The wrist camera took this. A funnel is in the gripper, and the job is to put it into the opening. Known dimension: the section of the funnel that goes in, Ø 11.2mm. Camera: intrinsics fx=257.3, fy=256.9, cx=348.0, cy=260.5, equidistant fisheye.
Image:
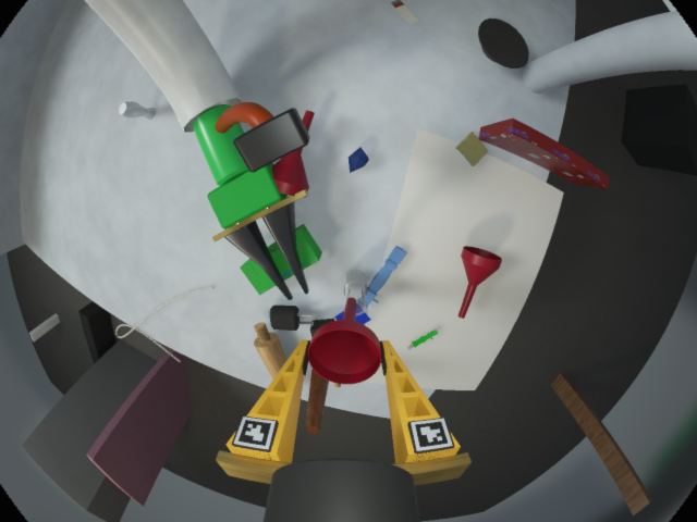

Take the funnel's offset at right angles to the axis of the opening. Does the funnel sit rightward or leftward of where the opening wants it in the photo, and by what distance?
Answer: Leftward, 4.2 mm
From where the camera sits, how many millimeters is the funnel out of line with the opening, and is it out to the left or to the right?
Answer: 4.2 mm, to the left
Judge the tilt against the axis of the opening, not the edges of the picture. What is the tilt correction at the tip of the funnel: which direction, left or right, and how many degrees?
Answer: Left, 3°
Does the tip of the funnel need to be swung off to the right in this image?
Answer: No.
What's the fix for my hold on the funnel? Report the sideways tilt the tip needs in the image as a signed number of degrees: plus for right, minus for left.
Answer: -3°
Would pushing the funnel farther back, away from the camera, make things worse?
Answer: No
